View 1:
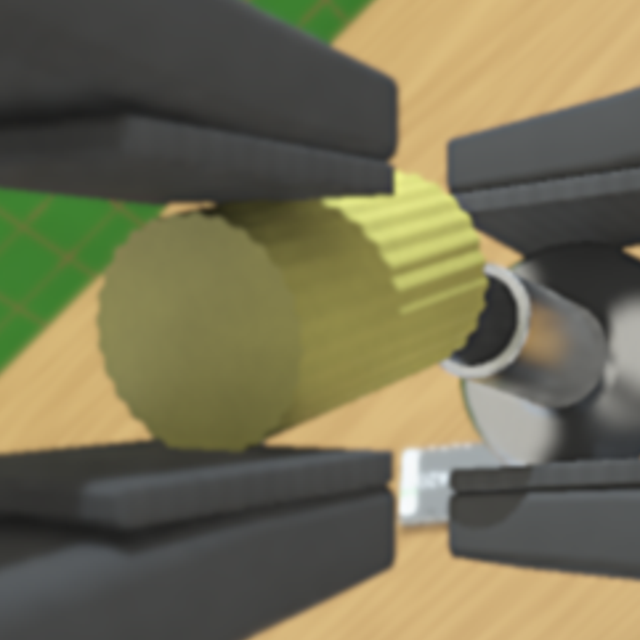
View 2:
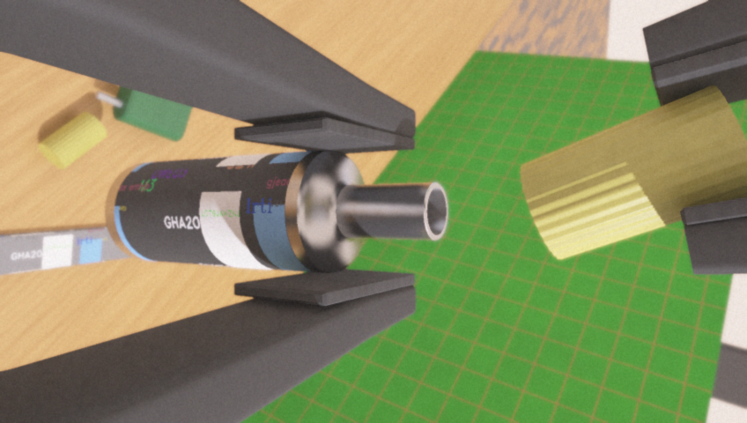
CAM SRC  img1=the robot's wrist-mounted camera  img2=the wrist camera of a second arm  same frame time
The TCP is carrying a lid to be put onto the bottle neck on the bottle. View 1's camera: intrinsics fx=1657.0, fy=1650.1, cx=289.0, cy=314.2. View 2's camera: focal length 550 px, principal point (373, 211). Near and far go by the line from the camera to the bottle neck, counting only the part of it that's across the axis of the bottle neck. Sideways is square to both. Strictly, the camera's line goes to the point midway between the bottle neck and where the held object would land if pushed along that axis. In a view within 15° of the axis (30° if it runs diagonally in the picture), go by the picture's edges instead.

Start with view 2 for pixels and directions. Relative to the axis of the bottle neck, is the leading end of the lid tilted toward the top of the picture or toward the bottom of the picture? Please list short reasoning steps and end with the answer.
Leading end at (542, 211)
20 mm back along its center line: (666, 165)
If it were straight, that would be at (676, 211)
The difference has a component of 46.2 px toward the top of the picture
At about 6.55 px/mm, that's 46.2 / 6.55 = 7.1 mm
Its back end leans asin(7.1 / 20) = 21° that way, so its leading end points toward the bottom of the picture
So: down
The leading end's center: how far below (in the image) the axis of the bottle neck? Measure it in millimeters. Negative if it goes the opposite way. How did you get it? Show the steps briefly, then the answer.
Leading end at (542, 211), bottle neck at (437, 211)
Gap along the axis ≈ 20.4 mm
Pushed straight on, it lands at (432, 211)
Its miss has a component of 0.3 px toward the top of the picture
Scale that way ≈ 5.24 px/mm
Offset = 0.3 / 5.24 = 0.1 mm
So: -0.1
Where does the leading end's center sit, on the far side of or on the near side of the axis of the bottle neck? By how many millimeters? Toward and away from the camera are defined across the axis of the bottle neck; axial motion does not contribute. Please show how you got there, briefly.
View 2: leading end at (542, 211), bottle neck at (437, 211)
View 1: leading end at (392, 272), bottle neck at (474, 319)
Let g be the gap along the axis, d the offset away from view 2's camera, and s the offset downward in view 2
s ≈ 0.0 mm
In view 2 it looks 17.8 mm out along the axis: 0.91 g + 0.41 d = 17.8
In view 1 it looks 7.8 mm out along the axis: 0.47 g + 0.79 d + 0.4 s = 7.8
Solving: g = 20.6 mm, d = -2.4 mm
So: near side, 2.4 mm
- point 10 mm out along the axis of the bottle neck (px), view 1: (426, 298)
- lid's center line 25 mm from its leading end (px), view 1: (232, 324)
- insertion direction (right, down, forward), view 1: [0.52, 0.19, 0.83]
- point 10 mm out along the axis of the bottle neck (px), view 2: (487, 211)
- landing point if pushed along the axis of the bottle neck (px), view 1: (495, 317)
